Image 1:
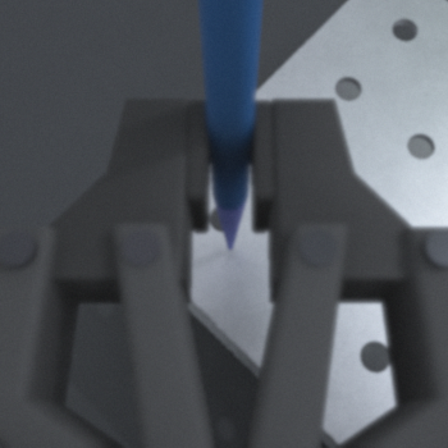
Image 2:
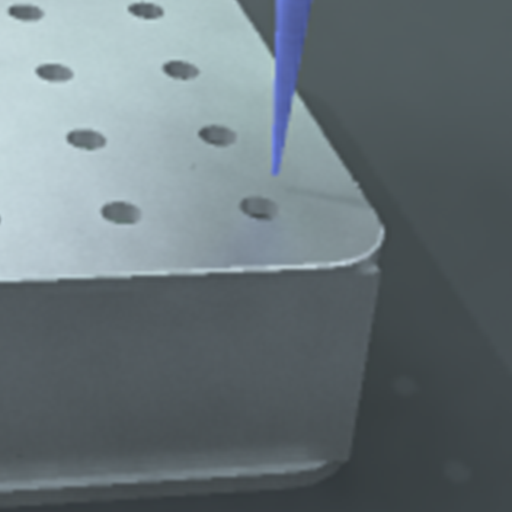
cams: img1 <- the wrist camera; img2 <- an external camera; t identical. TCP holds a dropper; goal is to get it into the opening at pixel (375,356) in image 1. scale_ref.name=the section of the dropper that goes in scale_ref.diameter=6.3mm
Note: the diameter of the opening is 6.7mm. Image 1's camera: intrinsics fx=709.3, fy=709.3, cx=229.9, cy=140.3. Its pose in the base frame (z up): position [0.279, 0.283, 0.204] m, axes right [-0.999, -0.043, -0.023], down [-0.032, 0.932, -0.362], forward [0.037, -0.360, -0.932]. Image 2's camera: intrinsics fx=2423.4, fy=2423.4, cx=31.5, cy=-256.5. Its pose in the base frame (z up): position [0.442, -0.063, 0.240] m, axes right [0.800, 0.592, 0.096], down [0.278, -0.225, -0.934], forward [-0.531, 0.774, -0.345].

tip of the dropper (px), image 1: (230, 247)
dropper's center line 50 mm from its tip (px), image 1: (230, 171)
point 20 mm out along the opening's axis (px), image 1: (392, 348)
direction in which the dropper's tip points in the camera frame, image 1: [0.00, 0.39, 0.92]
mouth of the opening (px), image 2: (180, 70)
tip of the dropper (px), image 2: (275, 173)
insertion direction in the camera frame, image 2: [-0.10, 0.93, 0.34]
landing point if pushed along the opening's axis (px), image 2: (273, 186)
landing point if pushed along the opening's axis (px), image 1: (230, 249)
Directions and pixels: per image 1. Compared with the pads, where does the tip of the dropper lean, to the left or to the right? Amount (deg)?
0°
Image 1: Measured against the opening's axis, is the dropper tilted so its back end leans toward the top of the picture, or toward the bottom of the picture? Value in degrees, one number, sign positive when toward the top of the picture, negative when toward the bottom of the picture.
2
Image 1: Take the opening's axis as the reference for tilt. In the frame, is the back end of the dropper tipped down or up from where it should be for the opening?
up
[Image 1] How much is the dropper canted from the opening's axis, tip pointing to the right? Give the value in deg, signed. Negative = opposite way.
-1
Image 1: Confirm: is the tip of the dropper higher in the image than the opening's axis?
yes
